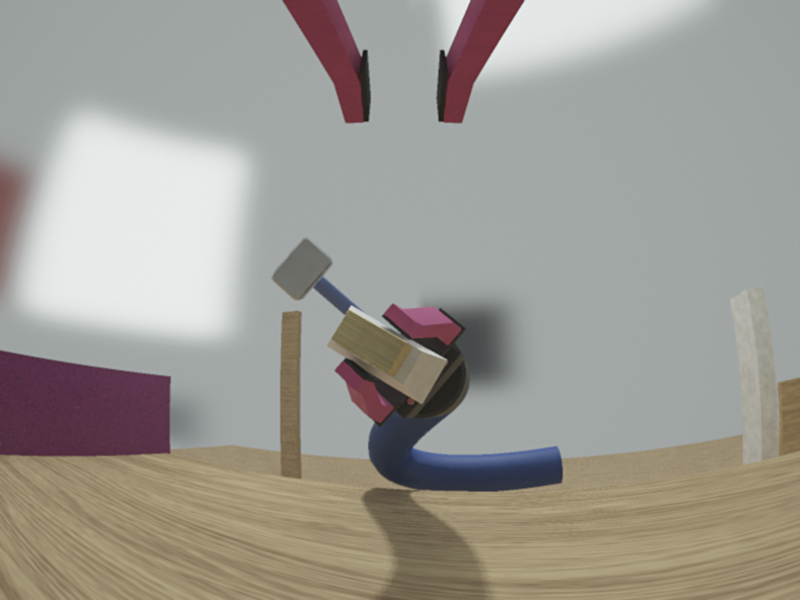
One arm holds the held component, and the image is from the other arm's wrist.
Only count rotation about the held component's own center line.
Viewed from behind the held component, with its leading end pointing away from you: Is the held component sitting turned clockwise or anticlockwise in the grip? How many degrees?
clockwise, 11 degrees
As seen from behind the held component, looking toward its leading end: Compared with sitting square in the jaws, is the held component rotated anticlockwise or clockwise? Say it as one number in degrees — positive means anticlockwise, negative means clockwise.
-11
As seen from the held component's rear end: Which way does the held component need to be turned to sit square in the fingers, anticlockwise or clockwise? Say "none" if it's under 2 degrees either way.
anticlockwise
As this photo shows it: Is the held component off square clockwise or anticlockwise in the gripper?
anticlockwise
